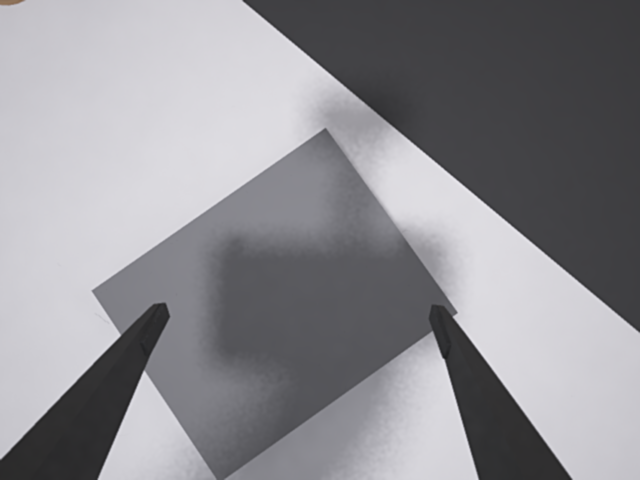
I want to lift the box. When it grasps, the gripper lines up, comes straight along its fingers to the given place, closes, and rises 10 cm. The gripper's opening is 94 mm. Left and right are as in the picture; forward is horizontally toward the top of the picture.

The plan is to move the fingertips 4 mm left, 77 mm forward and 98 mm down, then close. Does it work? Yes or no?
No

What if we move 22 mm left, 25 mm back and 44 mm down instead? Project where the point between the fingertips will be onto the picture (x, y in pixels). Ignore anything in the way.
(258, 347)

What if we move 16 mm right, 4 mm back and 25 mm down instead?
(341, 310)

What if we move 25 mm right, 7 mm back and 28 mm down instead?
(360, 315)

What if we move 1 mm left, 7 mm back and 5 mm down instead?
(297, 326)

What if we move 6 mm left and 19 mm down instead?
(288, 302)

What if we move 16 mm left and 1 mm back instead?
(254, 314)

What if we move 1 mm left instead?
(296, 310)

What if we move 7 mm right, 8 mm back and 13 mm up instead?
(317, 341)
